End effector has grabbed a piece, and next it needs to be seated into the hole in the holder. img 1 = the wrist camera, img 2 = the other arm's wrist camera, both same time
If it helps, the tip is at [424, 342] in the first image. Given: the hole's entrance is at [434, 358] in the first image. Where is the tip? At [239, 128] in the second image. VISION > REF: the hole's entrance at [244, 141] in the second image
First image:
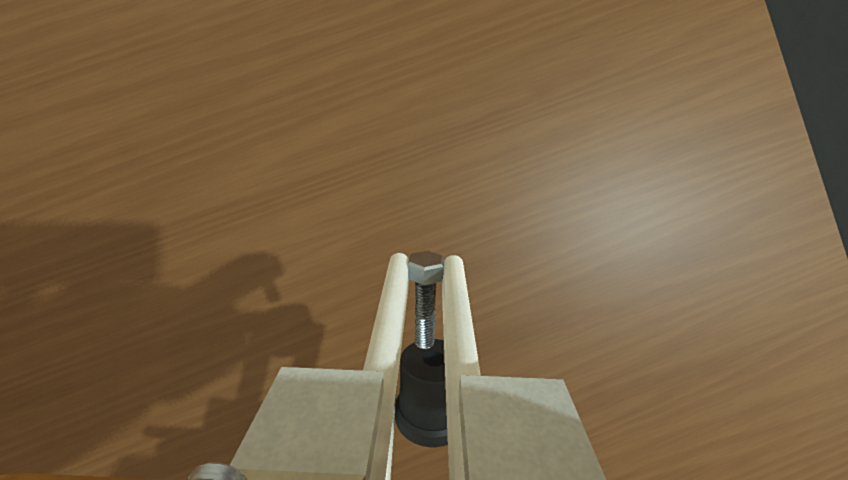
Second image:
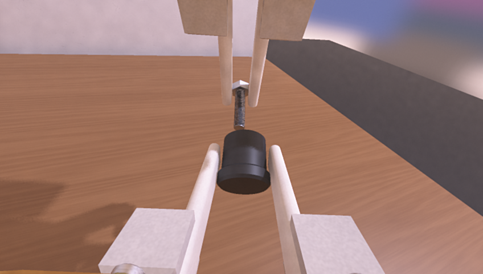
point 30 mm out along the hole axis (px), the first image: [438, 271]
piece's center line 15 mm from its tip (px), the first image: [425, 301]
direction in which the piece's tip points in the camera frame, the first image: [-0.02, 0.90, 0.43]
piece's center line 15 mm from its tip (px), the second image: [239, 105]
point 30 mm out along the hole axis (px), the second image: [246, 98]
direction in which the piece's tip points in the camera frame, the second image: [-0.02, 0.88, -0.47]
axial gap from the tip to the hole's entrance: 6.8 mm
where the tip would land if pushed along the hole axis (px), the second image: [238, 139]
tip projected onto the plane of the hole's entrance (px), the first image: [423, 361]

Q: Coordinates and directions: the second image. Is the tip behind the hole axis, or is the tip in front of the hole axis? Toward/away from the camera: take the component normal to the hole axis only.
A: in front

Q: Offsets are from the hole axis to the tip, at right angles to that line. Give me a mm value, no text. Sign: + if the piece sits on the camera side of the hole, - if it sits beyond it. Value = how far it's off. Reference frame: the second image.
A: 1.5

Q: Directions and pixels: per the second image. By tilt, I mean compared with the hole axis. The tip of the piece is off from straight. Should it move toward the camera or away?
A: toward

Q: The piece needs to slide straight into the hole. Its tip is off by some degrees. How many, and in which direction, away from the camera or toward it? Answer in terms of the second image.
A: 6 degrees, away from the camera.

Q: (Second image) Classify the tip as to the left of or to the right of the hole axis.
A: left

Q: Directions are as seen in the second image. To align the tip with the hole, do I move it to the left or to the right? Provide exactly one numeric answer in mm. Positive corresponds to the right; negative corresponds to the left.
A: 3.2

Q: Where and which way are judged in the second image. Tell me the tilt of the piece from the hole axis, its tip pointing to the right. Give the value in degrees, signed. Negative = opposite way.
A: 1

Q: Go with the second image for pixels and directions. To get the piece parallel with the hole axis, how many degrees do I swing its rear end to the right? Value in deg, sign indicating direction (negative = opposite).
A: 1

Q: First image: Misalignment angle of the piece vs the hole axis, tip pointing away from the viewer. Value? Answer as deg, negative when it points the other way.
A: 6
